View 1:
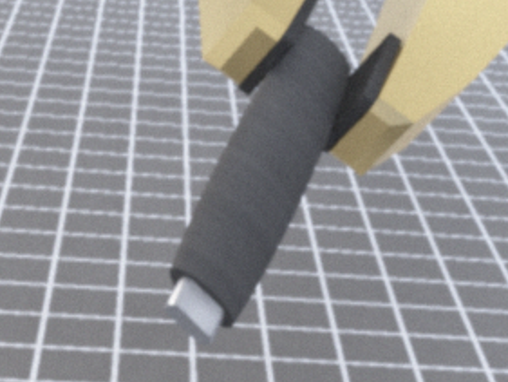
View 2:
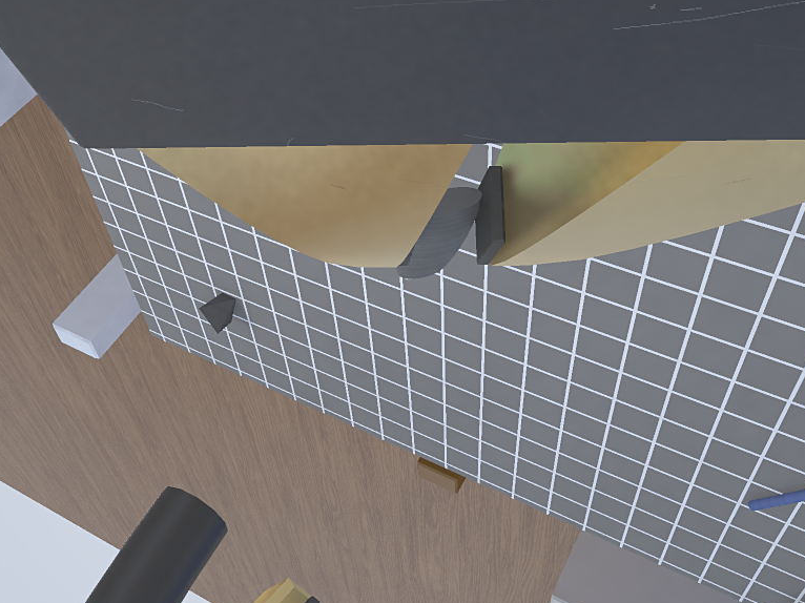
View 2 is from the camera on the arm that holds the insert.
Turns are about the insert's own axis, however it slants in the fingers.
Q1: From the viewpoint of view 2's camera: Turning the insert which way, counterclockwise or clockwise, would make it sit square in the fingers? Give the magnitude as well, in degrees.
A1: 11° clockwise
